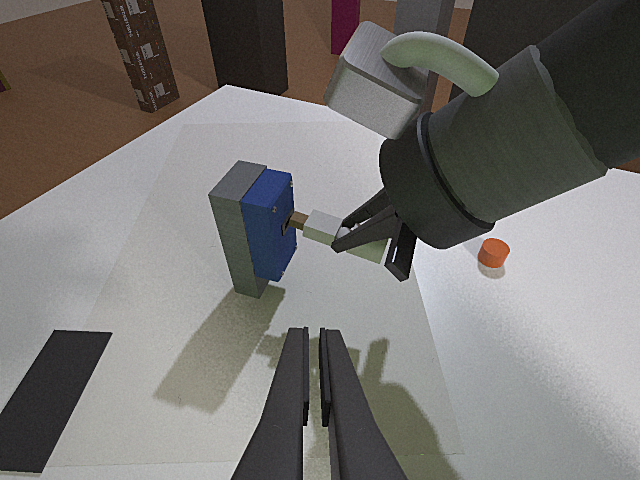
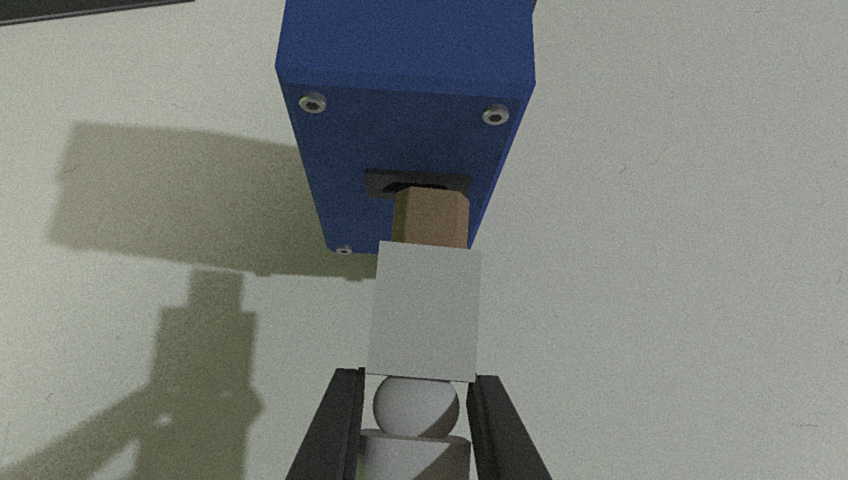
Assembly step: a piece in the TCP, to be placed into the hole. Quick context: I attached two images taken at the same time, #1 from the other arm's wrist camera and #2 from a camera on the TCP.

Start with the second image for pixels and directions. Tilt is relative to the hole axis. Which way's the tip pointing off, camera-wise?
Toward the camera.

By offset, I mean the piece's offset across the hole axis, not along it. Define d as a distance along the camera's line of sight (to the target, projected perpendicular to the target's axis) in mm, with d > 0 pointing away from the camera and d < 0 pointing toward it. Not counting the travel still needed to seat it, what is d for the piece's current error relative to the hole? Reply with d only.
-2.7

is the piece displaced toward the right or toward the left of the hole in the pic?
toward the right

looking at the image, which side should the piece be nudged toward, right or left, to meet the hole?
left

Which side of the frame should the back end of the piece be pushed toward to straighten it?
Right
